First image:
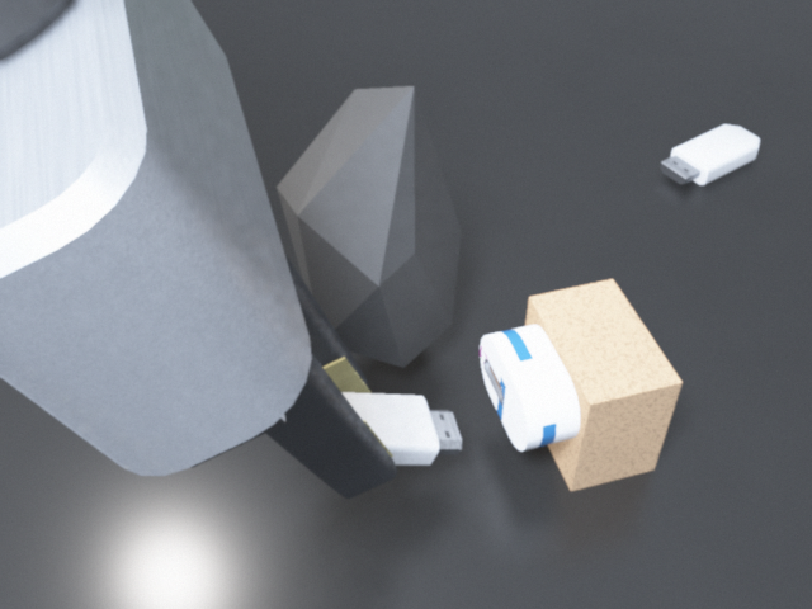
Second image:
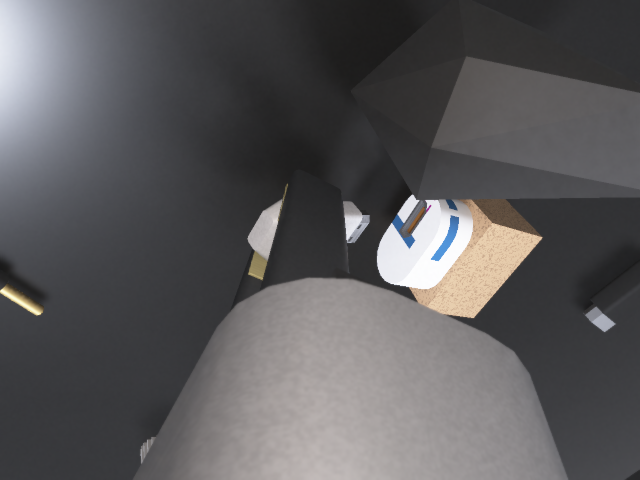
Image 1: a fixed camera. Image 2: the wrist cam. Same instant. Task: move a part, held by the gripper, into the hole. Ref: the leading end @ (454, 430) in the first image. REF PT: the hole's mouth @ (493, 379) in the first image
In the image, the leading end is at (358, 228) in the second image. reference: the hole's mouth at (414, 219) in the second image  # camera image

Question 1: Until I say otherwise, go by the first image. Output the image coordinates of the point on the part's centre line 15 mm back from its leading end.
(408, 429)
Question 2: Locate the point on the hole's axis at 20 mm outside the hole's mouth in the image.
(430, 394)
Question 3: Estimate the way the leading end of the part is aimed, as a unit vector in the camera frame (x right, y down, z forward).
[0.91, 0.08, 0.42]
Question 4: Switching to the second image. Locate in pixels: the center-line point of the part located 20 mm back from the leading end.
(321, 229)
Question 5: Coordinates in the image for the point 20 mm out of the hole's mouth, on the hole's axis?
(370, 208)
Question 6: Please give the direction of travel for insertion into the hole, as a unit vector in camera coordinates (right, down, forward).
[0.84, 0.17, 0.51]
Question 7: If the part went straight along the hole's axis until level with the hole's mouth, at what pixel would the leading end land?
(393, 236)
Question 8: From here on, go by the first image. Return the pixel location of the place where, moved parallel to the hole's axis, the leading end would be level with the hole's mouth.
(506, 418)
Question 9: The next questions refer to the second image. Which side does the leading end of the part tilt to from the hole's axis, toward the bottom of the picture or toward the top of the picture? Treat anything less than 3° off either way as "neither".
up
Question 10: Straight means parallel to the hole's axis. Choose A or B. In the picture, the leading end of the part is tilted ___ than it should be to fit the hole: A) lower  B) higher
B
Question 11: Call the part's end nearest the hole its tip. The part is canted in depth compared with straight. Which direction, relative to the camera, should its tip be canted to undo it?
Toward the camera
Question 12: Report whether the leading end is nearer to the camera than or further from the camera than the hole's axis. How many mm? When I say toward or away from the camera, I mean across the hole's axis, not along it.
further, 9.5 mm
